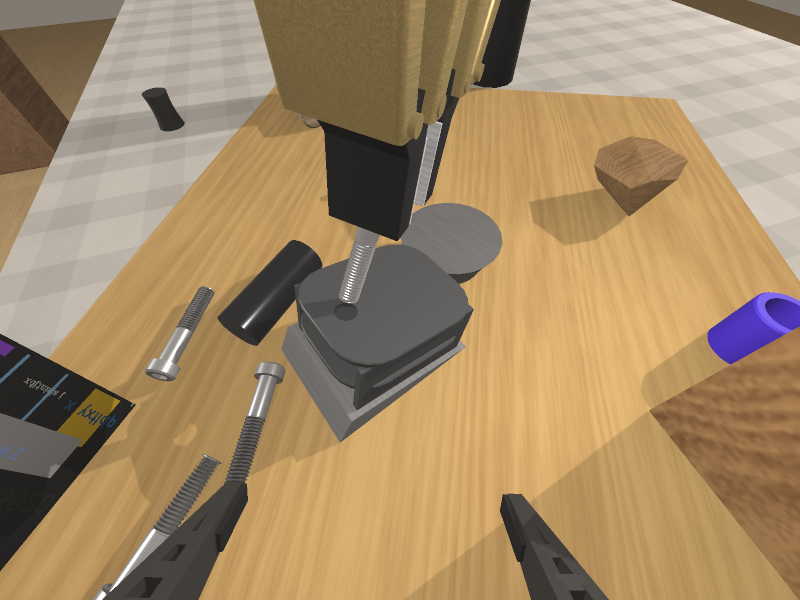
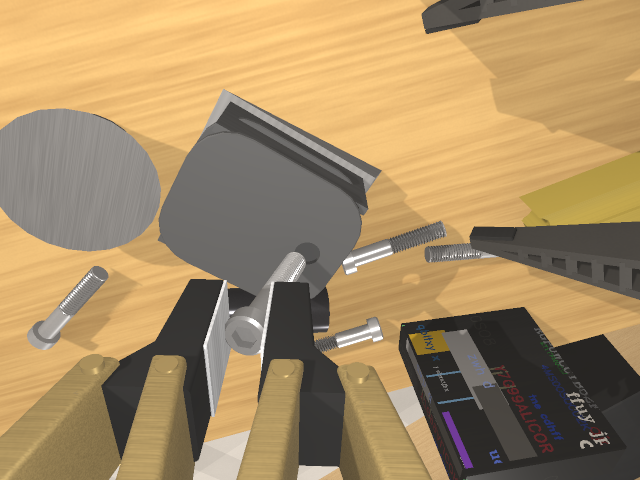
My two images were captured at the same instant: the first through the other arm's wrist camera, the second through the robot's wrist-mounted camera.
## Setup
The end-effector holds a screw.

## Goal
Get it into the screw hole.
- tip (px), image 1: (348, 297)
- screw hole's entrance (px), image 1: (346, 311)
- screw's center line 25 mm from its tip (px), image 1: (365, 242)
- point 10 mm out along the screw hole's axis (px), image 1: (347, 293)
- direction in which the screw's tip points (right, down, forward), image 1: [-0.33, 0.76, 0.56]
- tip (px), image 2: (295, 261)
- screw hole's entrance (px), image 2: (307, 253)
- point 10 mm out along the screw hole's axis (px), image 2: (306, 268)
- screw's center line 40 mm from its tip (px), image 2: (255, 320)
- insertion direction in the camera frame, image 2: [0.01, -0.50, 0.86]
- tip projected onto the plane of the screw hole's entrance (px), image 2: (296, 256)
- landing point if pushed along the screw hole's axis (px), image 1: (348, 303)
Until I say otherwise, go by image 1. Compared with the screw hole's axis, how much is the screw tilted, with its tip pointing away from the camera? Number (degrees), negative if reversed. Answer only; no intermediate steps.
-9
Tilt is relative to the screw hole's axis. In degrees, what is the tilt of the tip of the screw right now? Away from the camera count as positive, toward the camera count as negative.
-9°
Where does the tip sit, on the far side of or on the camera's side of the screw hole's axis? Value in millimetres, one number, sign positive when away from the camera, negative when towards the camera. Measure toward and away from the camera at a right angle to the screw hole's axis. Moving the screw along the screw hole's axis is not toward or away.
4.2
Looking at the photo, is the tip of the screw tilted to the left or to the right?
To the left.
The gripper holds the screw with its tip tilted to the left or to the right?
The tip is tilted to the left.
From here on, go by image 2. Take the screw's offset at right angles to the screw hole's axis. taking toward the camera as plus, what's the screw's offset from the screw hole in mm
-1.6 mm
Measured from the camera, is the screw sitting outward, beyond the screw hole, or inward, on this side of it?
Outward
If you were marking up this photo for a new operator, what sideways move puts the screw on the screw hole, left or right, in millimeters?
Right, 3.9 mm
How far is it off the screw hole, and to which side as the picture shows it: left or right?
3.9 mm to the left
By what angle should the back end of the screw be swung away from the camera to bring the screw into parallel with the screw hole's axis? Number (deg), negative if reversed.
5
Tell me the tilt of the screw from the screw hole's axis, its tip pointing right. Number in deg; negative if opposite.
14
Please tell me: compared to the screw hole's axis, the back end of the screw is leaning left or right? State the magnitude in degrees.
left, 14 deg
